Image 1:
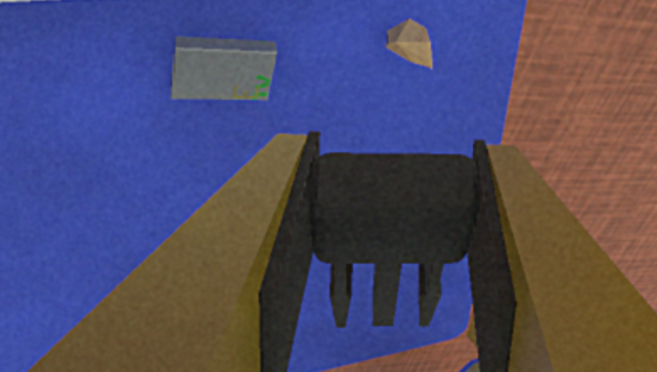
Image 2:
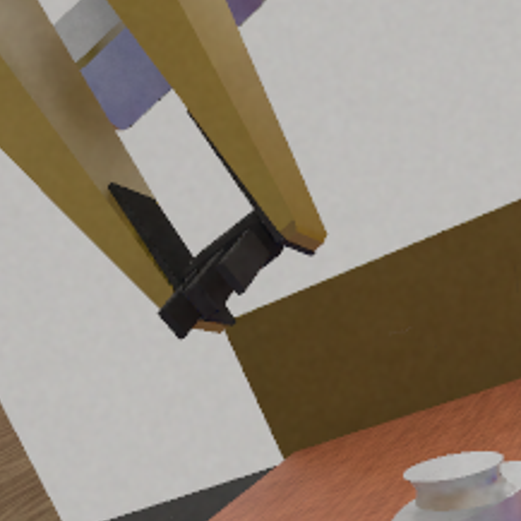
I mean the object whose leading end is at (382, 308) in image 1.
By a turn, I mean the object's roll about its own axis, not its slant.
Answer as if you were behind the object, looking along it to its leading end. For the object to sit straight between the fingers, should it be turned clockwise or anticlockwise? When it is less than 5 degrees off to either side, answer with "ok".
ok
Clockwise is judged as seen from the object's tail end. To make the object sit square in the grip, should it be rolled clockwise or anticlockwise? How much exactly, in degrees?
Clockwise, 4 degrees
